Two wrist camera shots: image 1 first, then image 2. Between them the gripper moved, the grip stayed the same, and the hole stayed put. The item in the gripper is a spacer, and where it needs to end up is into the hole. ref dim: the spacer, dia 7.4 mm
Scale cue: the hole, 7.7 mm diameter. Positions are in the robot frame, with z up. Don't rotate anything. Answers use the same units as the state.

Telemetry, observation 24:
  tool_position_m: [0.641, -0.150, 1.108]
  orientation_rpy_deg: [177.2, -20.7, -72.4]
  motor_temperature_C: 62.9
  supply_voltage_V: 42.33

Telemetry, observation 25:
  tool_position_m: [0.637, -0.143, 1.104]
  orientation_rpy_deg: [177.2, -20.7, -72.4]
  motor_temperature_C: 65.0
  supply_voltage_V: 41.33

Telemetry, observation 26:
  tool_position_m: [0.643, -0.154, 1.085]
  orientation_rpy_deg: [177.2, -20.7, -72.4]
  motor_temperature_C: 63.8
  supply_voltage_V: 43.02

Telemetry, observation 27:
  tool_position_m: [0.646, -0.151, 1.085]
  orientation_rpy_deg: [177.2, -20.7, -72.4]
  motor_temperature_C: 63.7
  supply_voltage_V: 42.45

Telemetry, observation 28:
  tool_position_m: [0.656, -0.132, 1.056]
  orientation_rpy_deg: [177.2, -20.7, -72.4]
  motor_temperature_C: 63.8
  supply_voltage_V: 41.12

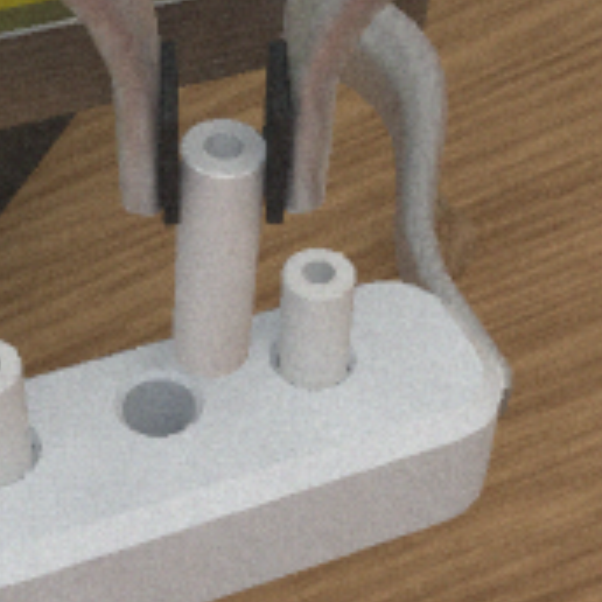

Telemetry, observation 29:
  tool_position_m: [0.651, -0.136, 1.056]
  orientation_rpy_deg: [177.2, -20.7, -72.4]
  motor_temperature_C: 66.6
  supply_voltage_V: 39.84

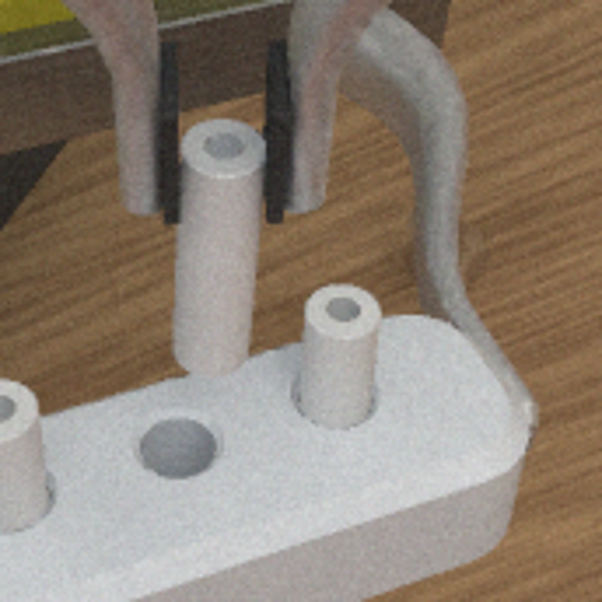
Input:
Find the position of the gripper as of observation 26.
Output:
[0.643, -0.154, 1.085]
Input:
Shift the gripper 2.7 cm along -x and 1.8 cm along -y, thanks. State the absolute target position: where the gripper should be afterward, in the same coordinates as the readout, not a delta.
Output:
[0.624, -0.154, 1.056]
